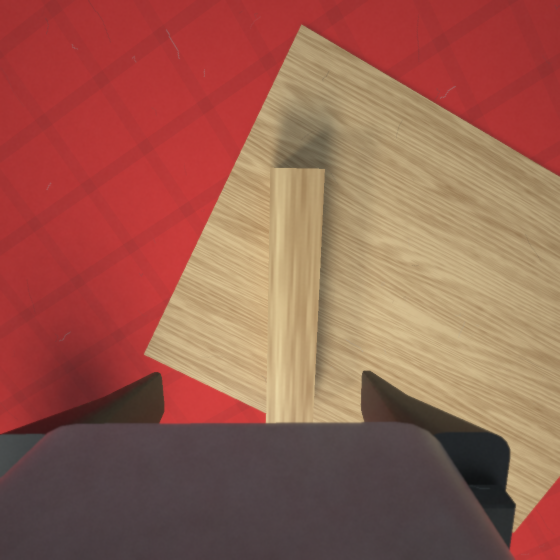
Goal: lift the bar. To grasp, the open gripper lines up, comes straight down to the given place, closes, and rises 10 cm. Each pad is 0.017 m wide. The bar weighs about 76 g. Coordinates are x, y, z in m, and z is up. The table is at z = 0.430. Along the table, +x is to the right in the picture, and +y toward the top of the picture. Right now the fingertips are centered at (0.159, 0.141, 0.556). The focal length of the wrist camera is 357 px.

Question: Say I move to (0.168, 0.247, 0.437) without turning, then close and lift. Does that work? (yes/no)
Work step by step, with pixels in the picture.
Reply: Open fingertips: (229, 144) and (345, 141)
Their height above the table: 0.007 m
Way in: clear.
Between the pads: nothing. They close 0.008 m to the side of it.
Answer: no
